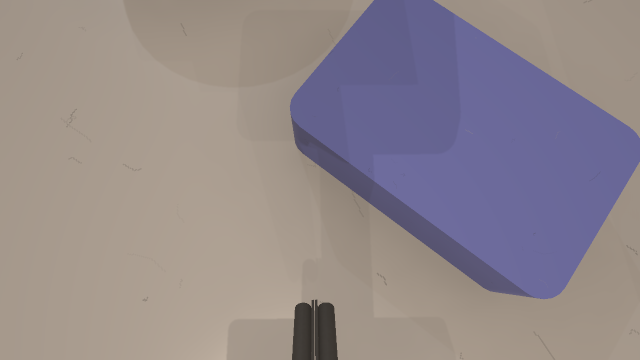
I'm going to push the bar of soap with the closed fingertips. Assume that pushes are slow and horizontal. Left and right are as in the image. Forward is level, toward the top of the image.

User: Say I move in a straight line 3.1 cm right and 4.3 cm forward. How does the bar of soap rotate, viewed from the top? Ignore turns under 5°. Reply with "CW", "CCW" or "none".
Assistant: none
